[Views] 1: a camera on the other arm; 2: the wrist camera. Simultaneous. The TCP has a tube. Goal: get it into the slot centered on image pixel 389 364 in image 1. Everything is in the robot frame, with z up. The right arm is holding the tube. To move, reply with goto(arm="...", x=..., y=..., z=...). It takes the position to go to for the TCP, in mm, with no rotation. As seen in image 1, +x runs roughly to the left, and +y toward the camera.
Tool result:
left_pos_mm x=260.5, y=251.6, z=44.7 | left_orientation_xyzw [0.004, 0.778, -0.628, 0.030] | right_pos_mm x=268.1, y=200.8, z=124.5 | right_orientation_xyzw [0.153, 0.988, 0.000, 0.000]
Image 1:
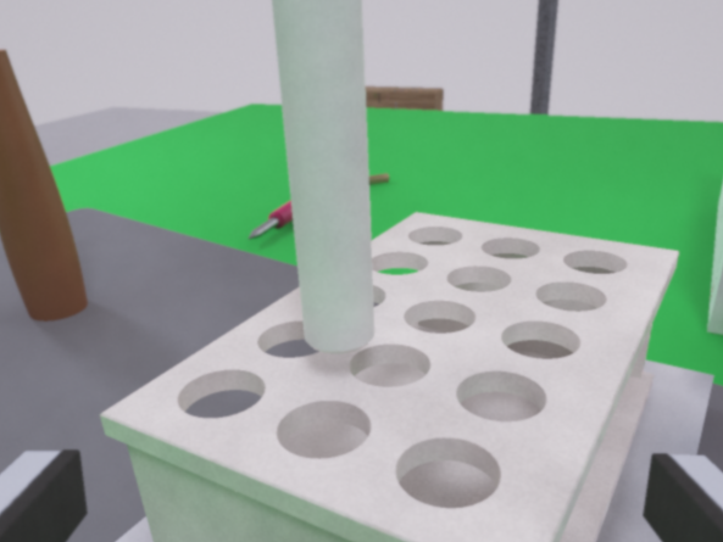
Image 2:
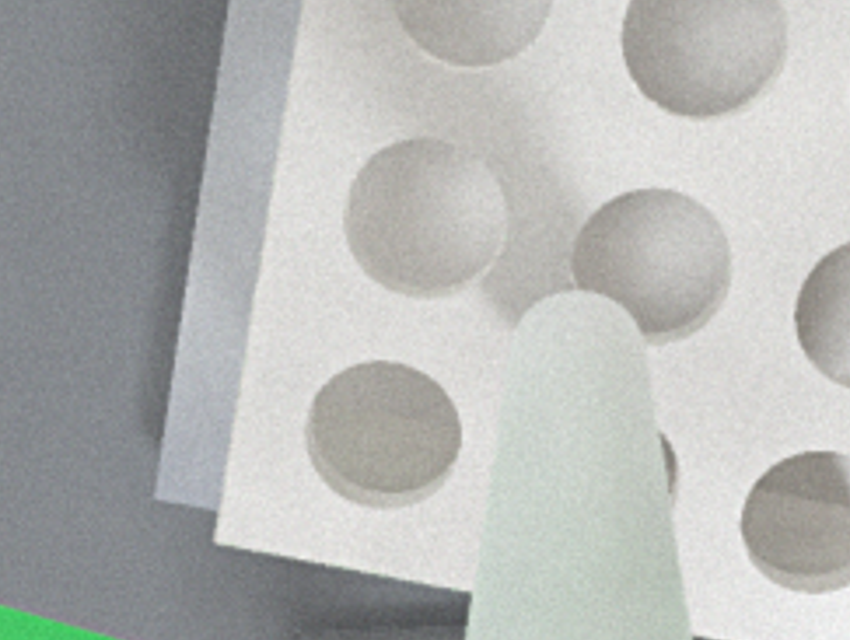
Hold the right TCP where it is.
goto(arm="right", x=268.1, y=200.8, z=124.5)
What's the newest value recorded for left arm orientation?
[0.004, 0.778, -0.628, 0.030]
